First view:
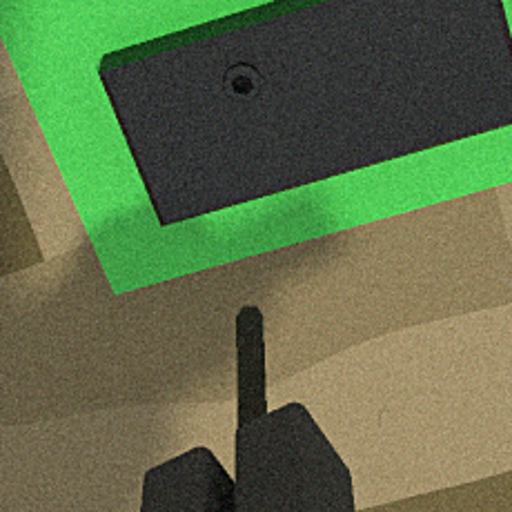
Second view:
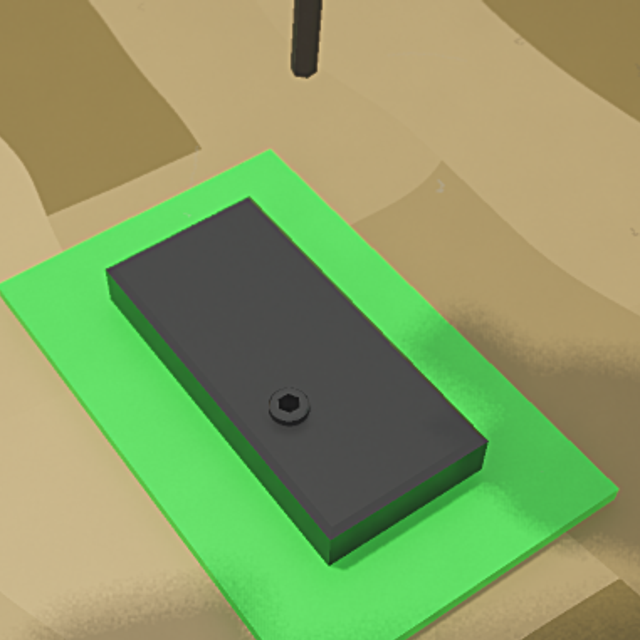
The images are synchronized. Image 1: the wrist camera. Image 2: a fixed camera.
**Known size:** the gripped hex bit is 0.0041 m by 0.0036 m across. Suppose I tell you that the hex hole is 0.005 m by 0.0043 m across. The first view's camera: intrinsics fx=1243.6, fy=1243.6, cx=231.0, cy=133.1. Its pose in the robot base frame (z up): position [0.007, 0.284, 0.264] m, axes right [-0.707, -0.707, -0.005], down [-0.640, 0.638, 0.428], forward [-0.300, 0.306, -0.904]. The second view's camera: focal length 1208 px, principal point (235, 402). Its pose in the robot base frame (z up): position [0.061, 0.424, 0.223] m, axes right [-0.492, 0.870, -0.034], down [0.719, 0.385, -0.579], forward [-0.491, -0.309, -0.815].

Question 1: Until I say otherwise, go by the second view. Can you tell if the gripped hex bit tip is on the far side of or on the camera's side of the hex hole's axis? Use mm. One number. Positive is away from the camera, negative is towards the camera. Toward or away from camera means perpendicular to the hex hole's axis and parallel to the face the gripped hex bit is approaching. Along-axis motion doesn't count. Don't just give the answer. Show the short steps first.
The second view: tip at (303, 71), hex hole at (289, 403)
The first view: tip at (249, 314), hex hole at (242, 84)
Let g be the gap along the axis, d the offset away from the second view's camera, and s the offset to the right in the second view
s ≈ 1.9 mm
In the second view it looks 50.2 mm out along the axis: 0.58 g + 0.82 d - 0.01 s = 50.2
In the first view it looks 0.9 mm across the axis (right is positive): 0.95 d - 0.31 s = 0.9
Solving: g = 84.4 mm, d = 1.6 mm
Answer: 1.6

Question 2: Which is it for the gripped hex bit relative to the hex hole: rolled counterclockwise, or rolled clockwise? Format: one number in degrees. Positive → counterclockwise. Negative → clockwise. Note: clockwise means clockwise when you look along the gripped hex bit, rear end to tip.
12

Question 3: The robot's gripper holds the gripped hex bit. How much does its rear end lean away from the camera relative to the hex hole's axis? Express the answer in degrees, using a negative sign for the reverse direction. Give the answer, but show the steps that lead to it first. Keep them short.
If it were straight, the gripped hex bit would be seen about 51° from end-on
It's seen about 52° from end-on
Its rear end leans 52 - 51 = 1° away from the camera, so its tip points towards the camera
Answer: 1

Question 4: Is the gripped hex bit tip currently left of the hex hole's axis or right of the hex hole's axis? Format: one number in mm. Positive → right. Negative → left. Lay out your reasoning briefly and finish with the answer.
Tip at (303, 71), hex hole at (289, 403)
Gap along the axis ≈ 84.6 mm
Pushed straight in, it lands at (298, 397)
Its miss has a component of 9.3 px right
Scale that way ≈ 4.83 px/mm
Offset = 9.3 / 4.83 = 1.9 mm
Answer: 1.9
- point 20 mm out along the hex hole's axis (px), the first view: (242, 124)
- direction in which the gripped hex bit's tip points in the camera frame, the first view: [0.00, -0.47, 0.88]
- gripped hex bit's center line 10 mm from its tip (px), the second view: (307, 14)
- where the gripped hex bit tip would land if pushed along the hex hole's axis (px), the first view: (246, 94)

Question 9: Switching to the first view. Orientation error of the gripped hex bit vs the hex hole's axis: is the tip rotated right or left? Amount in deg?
0°
